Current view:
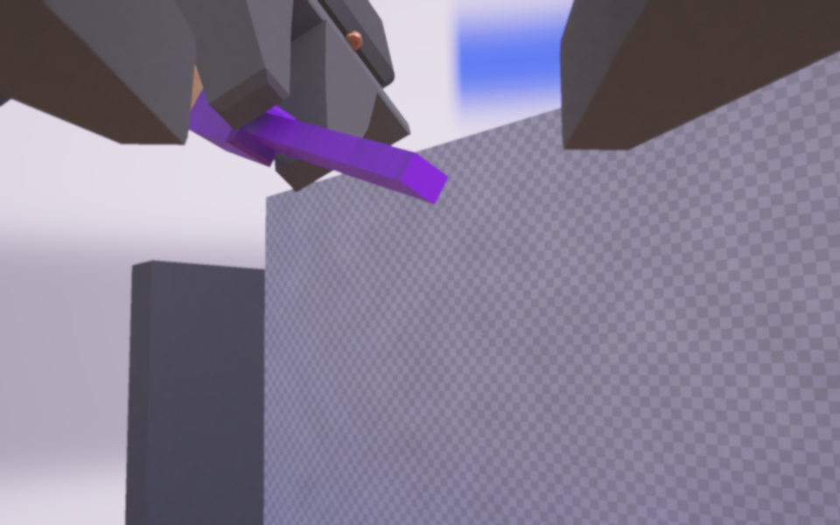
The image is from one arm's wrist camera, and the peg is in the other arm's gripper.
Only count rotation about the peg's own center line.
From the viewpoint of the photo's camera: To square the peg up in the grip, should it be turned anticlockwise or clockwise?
clockwise

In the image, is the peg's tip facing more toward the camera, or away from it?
toward
